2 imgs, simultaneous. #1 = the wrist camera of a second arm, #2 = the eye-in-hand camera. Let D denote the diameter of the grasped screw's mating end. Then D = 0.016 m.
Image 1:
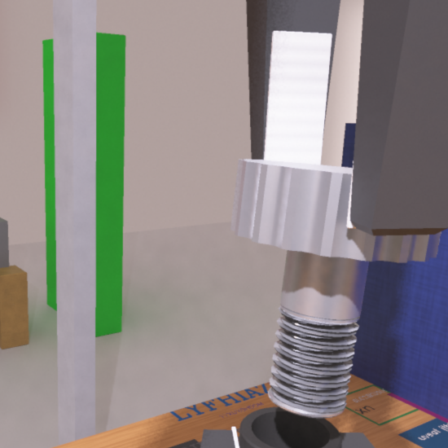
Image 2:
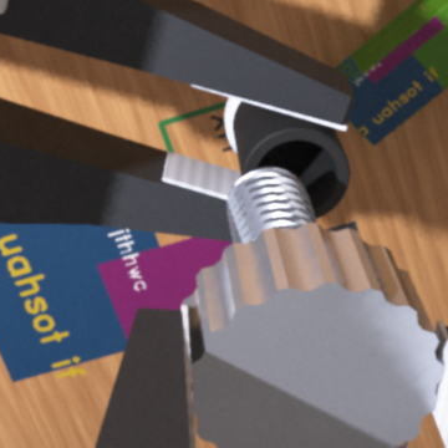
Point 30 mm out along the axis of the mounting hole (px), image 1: (301, 300)
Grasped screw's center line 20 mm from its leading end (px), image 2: (284, 267)
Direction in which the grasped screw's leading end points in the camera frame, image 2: [-0.04, -0.39, 0.92]
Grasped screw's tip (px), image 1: (305, 401)
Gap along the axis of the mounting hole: 11 mm
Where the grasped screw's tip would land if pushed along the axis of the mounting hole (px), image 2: (260, 172)
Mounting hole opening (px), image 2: (296, 177)
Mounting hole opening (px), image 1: (290, 430)

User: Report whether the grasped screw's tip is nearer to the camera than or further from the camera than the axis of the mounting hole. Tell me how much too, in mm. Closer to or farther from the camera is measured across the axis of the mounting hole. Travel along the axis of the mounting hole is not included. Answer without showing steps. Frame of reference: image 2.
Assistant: 3 mm nearer

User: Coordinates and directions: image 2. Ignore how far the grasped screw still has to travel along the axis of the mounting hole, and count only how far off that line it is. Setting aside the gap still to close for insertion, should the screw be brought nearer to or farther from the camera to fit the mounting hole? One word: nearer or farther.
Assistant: farther

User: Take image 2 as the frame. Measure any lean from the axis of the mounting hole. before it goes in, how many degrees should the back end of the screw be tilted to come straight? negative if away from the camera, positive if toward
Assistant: +5°
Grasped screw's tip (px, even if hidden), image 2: (266, 200)

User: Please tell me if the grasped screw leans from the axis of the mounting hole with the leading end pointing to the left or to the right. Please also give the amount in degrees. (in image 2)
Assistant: 1° left

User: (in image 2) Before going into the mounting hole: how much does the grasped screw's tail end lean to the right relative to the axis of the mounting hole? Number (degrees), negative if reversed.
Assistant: 1
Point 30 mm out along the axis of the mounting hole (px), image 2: (321, 262)
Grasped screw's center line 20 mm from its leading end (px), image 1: (319, 307)
